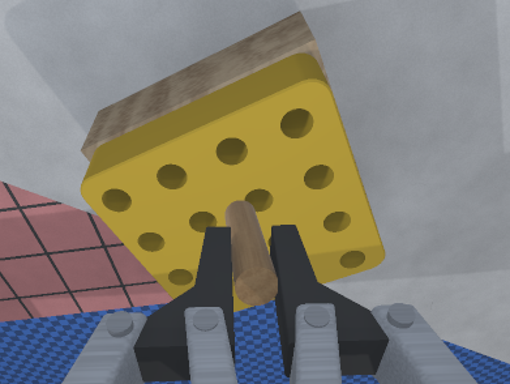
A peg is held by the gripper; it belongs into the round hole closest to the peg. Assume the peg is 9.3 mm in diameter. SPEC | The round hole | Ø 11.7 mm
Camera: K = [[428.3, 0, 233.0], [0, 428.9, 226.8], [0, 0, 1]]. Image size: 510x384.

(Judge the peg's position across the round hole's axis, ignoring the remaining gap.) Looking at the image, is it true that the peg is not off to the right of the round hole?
No
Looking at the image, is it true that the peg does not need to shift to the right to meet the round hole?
Yes
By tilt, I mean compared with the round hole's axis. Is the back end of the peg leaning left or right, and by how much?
Right, 3°
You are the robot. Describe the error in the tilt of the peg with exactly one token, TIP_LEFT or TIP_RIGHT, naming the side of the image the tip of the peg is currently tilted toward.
TIP_LEFT
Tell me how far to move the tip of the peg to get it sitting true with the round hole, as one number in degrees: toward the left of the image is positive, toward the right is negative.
-3°
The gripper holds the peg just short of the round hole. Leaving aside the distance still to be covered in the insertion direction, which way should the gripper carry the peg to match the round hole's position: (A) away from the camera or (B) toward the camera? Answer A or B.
A
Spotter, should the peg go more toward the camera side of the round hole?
No
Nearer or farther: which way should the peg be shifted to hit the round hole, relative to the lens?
Farther
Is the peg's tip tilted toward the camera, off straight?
No.
